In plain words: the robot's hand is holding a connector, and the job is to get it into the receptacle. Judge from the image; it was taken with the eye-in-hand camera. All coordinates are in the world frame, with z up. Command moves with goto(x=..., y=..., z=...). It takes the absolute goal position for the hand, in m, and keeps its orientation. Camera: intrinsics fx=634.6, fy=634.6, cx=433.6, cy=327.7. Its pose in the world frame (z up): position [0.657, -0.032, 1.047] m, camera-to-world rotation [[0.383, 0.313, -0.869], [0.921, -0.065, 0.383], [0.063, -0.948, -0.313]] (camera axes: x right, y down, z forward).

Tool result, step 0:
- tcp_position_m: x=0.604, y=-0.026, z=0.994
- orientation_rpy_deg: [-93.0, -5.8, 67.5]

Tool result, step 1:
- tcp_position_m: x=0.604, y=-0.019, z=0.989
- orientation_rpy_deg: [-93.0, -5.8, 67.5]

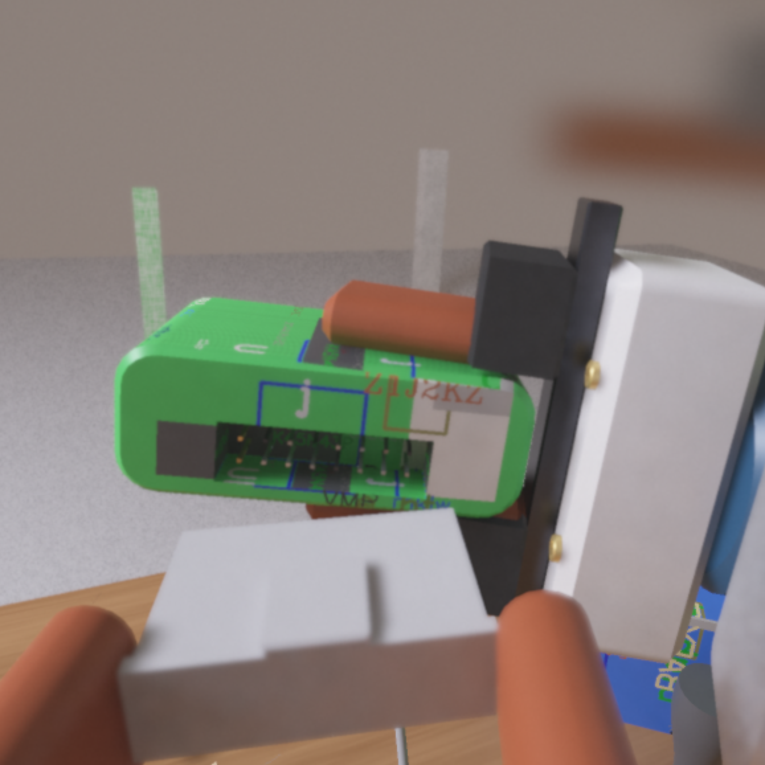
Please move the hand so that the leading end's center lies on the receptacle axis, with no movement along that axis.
goto(x=0.603, y=-0.021, z=0.991)

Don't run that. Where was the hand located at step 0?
x=0.604, y=-0.026, z=0.994
